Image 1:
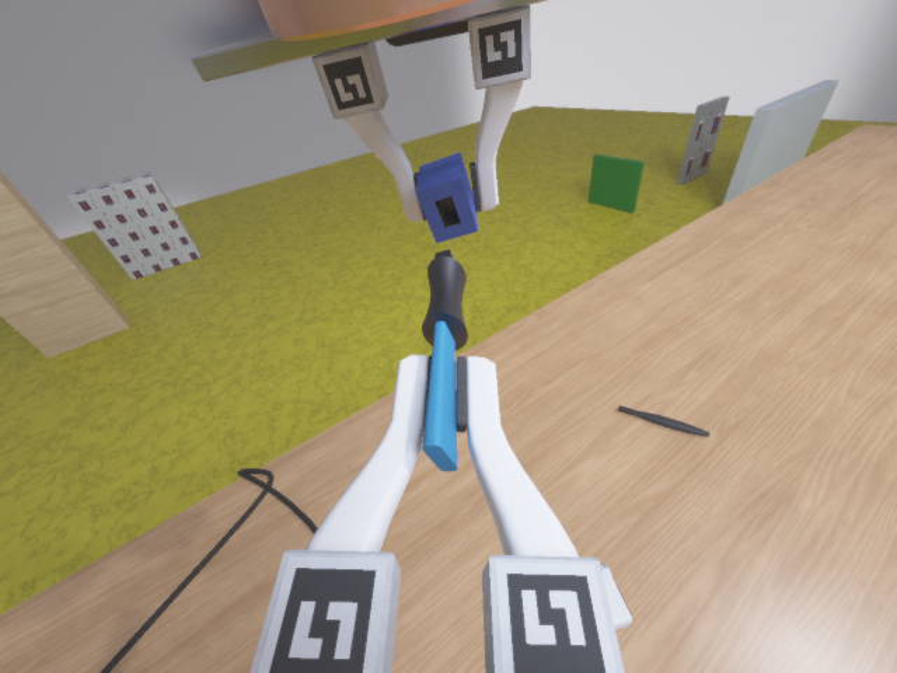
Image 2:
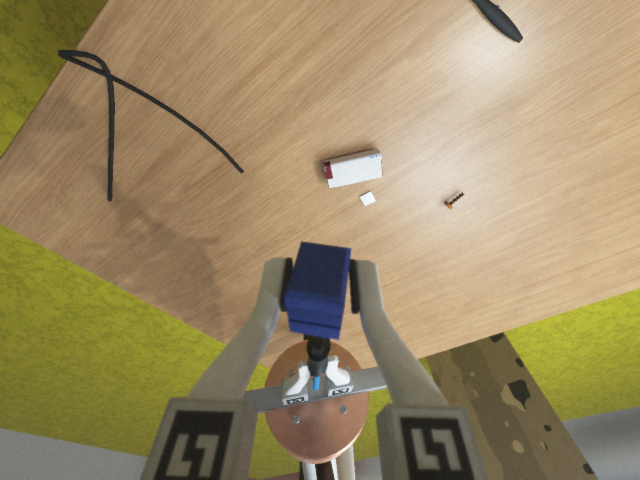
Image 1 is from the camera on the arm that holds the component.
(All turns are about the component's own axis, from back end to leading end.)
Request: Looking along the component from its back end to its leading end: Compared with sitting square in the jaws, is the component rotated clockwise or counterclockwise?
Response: Counterclockwise

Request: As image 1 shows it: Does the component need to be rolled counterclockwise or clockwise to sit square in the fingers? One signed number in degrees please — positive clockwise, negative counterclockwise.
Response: 20

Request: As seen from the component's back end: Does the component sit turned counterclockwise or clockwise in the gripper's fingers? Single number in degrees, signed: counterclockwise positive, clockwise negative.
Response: 20
